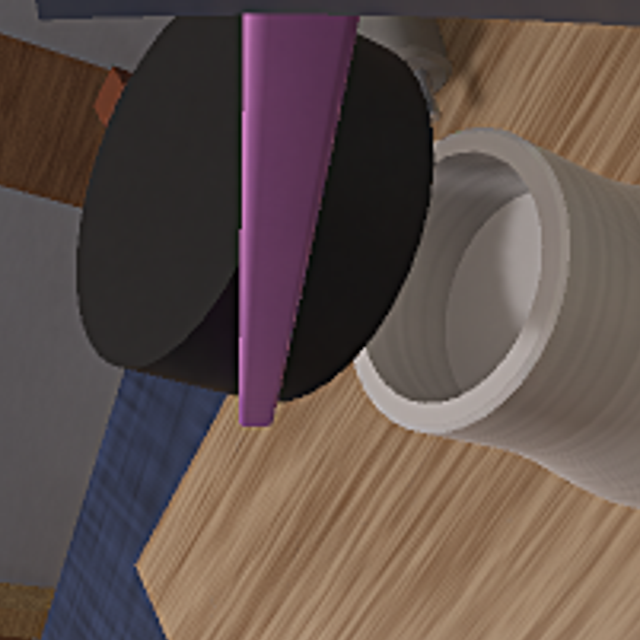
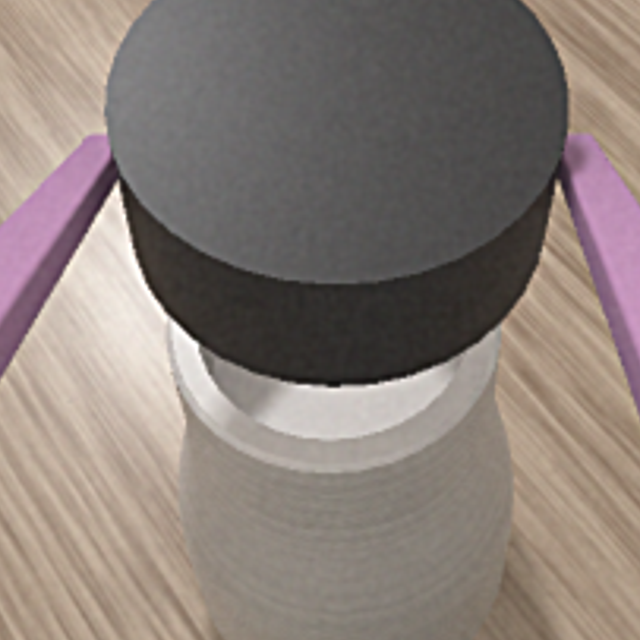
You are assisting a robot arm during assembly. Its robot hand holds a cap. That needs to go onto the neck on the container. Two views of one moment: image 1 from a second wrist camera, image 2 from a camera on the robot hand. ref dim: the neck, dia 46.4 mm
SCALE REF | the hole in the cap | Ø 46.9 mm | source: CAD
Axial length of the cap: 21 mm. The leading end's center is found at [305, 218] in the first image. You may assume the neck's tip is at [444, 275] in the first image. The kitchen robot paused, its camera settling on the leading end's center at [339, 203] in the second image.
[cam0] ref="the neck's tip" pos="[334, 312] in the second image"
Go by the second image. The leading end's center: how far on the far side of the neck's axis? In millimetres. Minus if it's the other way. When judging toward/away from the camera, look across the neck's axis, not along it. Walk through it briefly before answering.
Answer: The second image: leading end at [339, 203], neck at [334, 312]
The first image: leading end at [305, 218], neck at [444, 275]
Let g be the gap along the axis, d the offset away from the second image's camera, and s the offset to the right in the second image
s ≈ 1.6 mm
In the second image it looks 13.1 mm out along the axis: 0.52 g + 0.85 d - 0.01 s = 13.1
In the first image it looks 19.8 mm out along the axis: 0.75 g + 0.51 d + 0.42 s = 19.8
Solving: g = 25.7 mm, d = -0.3 mm
Final answer: -0.3

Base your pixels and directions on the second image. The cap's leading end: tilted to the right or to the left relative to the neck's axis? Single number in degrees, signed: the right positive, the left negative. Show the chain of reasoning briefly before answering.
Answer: Leading end at [339, 203]
20 mm back along its center line: [339, 95]
If it were straight, that would be at [333, 96]
The difference has a component of 5.8 px to the right
At about 9.12 px/mm, that's 5.8 / 9.12 = 0.6 mm
Its back end leans asin(0.6 / 20) = 2° that way, so its leading end points to the left
Final answer: -2
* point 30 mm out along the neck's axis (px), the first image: [279, 221]
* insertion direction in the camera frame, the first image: [0.83, 0.19, 0.52]
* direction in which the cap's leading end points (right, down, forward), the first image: [0.83, 0.22, 0.51]
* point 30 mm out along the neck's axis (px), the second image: [324, 181]
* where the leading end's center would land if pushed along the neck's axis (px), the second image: [346, 312]
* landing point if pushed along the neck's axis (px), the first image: [443, 265]

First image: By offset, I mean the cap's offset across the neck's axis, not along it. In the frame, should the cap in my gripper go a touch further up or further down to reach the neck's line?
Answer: down
